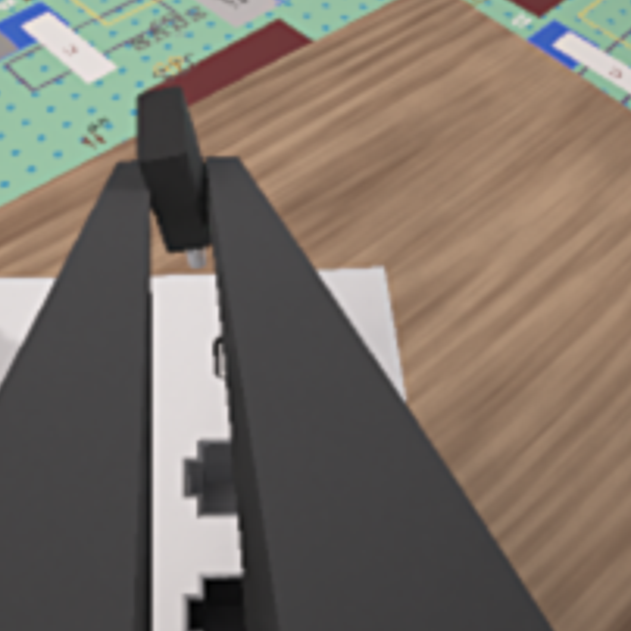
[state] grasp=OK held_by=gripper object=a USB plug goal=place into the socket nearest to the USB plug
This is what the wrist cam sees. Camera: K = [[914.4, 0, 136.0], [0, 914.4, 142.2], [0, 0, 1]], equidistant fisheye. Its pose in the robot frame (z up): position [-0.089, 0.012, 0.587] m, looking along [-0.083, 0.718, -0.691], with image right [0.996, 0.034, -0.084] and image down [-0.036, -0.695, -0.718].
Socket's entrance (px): [222, 357]
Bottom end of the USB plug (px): [197, 247]
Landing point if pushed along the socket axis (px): [203, 367]
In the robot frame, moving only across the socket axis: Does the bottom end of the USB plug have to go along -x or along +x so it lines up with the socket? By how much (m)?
+x, 0.0032 m
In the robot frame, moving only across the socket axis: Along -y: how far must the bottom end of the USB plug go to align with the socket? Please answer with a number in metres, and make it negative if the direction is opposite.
-0.0021
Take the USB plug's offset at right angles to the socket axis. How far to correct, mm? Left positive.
-3.2 mm
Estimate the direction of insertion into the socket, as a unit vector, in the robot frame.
[0.00, 0.00, -1.00]
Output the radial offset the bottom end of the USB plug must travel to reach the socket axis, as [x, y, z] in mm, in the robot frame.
[3.2, 2.1, 0.0]
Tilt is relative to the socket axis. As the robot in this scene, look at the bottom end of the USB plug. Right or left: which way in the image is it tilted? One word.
right
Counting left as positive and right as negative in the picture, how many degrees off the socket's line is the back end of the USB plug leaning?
9°
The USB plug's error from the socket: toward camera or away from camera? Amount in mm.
Toward camera, 2.1 mm.
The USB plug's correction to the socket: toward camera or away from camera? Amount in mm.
Away from camera, 2.1 mm.
